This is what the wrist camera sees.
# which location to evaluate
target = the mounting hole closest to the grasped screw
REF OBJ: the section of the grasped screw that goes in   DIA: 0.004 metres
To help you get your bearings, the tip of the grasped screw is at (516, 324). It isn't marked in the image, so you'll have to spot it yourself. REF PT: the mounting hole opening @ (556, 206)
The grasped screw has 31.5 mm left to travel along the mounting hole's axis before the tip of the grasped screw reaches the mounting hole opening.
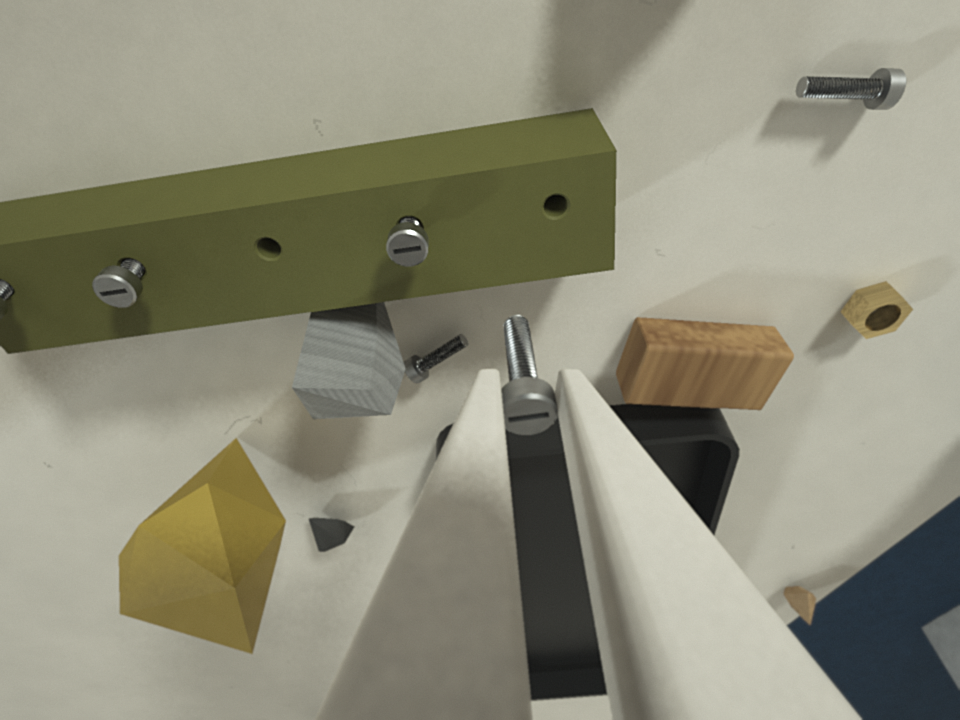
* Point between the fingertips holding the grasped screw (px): (527, 382)
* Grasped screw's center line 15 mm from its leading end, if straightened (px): (525, 394)
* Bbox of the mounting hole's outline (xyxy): [543, 195, 568, 217]
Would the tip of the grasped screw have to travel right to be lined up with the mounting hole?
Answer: Yes
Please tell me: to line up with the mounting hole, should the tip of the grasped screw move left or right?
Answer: Right
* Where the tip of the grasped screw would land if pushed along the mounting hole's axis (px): (502, 224)
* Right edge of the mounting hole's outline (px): (567, 203)
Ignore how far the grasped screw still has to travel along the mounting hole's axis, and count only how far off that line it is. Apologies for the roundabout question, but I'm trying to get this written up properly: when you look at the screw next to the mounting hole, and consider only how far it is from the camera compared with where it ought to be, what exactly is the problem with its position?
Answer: It's too far from the camera
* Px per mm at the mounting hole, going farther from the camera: 4.8
